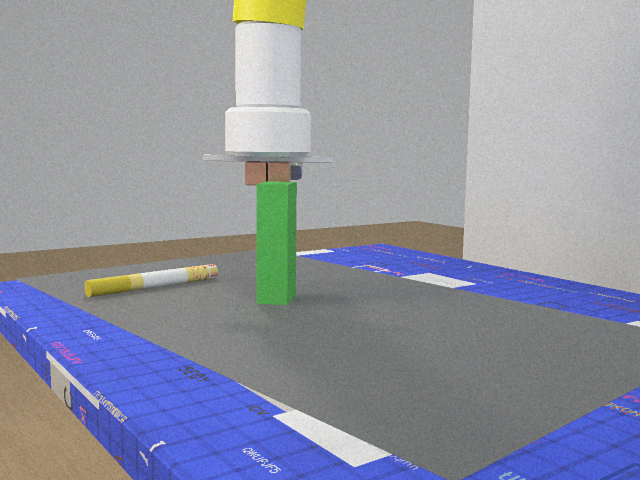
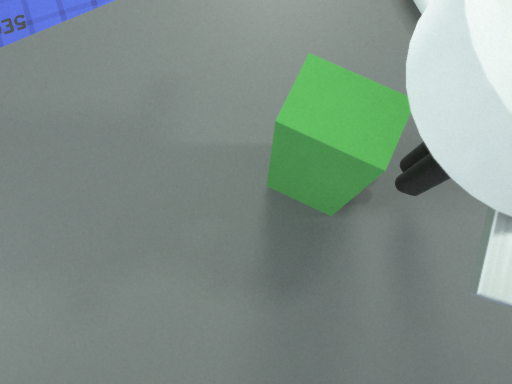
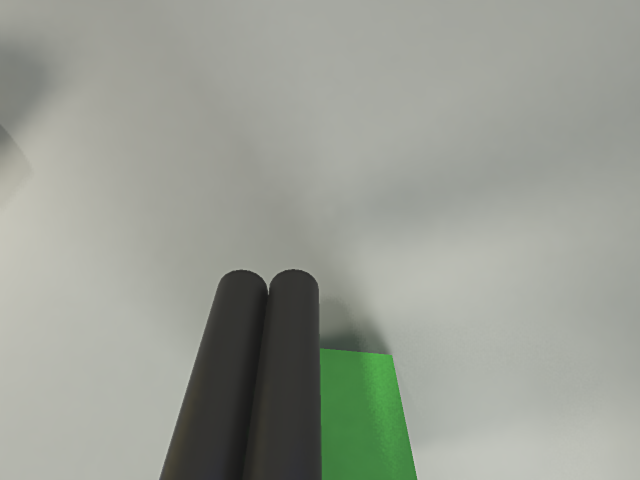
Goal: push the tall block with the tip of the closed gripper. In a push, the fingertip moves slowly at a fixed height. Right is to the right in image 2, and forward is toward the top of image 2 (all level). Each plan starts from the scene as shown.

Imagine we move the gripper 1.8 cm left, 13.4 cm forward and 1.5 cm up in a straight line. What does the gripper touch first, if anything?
Nothing

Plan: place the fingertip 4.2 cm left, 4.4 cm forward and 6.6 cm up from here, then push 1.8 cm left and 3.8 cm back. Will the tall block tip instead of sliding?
Yes.

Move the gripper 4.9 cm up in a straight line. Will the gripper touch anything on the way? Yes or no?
No
